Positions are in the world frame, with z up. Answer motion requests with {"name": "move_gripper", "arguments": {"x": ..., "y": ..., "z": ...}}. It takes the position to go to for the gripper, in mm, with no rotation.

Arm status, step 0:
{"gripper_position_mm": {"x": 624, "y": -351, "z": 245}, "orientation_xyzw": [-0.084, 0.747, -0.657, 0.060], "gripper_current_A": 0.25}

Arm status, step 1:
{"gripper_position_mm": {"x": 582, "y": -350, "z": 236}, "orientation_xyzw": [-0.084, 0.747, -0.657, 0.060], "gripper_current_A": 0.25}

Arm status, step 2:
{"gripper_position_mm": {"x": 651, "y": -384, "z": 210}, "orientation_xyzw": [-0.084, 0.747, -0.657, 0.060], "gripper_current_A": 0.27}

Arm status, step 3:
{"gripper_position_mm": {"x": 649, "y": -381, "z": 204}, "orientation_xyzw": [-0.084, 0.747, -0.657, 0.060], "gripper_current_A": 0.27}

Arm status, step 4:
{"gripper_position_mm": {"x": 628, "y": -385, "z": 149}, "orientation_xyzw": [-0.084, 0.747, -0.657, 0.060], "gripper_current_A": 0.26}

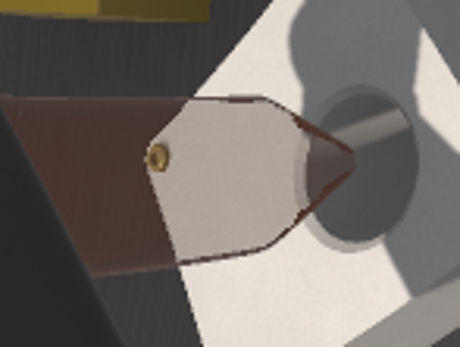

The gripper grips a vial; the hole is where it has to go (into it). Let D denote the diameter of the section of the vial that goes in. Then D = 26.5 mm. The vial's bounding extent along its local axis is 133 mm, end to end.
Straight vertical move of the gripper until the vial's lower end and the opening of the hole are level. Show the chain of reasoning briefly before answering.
Now at {"x": 628, "y": -385, "z": 149}
Move by {"x": 0, "y": 0, "z": -1}
x: 628 + 0 = 628
y: -385 + 0 = -385
z: 149 - 1 = 148
Answer: {"name": "move_gripper", "arguments": {"x": 628, "y": -385, "z": 148}}

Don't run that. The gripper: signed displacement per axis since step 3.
{"x": -21, "y": -4, "z": -55}
